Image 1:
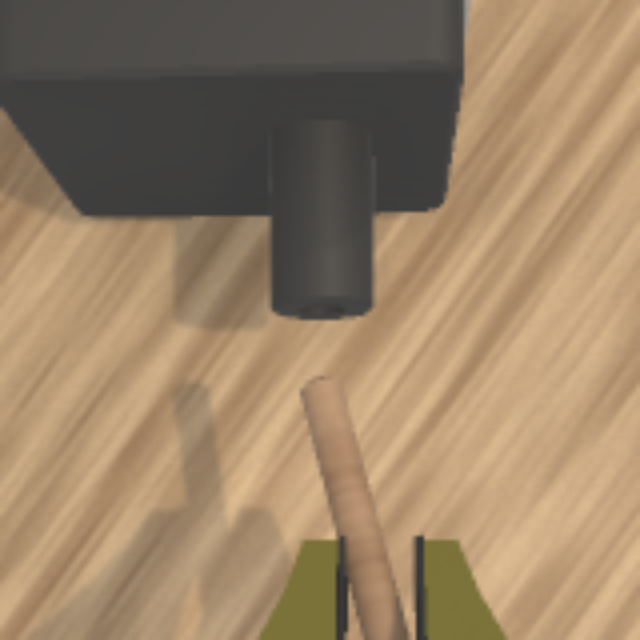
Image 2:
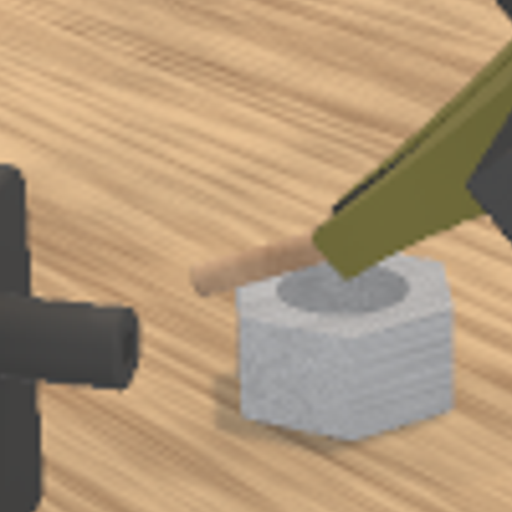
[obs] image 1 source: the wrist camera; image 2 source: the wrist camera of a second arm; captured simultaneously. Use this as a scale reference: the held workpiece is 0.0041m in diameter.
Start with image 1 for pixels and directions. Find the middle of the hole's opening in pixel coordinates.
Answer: [322, 310]

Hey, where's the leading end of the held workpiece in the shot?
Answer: [319, 383]

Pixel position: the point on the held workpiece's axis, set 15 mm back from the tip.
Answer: [356, 524]

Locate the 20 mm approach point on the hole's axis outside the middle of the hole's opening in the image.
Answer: [323, 503]

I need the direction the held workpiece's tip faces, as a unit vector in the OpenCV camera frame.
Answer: [-0.22, -0.90, 0.37]

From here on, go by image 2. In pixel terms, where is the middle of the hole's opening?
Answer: [128, 349]

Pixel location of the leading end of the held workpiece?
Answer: [194, 282]

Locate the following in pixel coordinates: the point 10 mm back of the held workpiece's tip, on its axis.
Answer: [270, 260]

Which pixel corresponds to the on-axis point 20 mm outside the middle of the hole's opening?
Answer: [279, 364]

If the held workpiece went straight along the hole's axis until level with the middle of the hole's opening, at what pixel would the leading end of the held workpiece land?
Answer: [125, 276]

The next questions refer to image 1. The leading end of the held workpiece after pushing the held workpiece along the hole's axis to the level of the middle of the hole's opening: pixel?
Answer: [318, 289]

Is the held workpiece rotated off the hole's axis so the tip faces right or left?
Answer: Left

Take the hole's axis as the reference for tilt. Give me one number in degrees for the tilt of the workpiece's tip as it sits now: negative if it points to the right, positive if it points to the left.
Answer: +13°

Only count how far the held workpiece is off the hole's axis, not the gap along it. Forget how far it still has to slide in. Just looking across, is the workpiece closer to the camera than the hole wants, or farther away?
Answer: closer

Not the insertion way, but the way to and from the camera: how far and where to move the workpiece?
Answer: 10.1 mm farther from the camera

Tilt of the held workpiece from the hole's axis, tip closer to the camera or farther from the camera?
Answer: Farther

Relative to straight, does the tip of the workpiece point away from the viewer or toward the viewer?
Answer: away

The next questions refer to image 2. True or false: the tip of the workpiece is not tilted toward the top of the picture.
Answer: True

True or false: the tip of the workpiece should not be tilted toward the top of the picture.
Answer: False

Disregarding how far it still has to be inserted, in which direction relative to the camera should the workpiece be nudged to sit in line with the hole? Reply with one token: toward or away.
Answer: away
